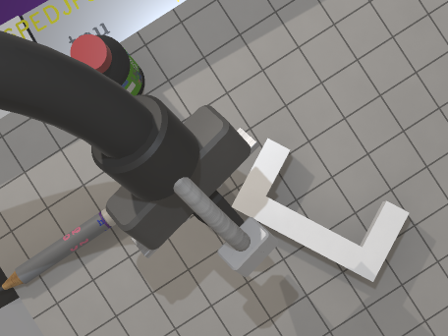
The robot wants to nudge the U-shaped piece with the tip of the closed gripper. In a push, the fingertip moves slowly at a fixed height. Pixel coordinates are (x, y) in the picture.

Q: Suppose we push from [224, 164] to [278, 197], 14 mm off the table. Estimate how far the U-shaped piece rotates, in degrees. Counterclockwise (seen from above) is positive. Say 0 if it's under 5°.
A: 0
